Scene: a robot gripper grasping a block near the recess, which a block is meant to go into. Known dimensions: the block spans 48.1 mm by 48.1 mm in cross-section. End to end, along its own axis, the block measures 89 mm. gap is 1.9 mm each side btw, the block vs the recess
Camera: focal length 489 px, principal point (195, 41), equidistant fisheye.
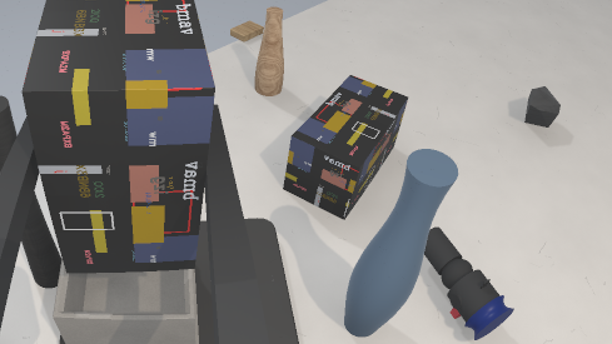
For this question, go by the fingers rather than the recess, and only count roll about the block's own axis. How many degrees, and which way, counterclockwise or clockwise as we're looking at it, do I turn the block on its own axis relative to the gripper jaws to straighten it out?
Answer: 5.0 degrees clockwise
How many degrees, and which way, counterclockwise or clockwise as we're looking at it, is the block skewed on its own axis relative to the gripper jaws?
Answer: 5.0 degrees counterclockwise
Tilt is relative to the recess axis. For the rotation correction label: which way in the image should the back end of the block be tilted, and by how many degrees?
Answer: Left, 2.5°
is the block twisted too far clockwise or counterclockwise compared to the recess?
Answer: counterclockwise
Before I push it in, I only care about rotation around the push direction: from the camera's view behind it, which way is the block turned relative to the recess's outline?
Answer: Counterclockwise
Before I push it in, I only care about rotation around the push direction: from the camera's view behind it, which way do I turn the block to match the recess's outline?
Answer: Clockwise
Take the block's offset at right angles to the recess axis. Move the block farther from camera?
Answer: Yes
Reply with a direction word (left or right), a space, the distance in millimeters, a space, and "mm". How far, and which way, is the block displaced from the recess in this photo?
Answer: right 4 mm
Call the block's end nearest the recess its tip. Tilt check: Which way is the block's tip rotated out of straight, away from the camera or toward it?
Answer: The tip is rotated 4.8° away from the camera.
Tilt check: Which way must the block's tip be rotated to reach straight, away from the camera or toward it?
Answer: The tip must be rotated 4.8° toward the camera.
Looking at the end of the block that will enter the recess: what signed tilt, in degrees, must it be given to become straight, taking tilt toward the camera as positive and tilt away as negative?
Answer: 4.8°
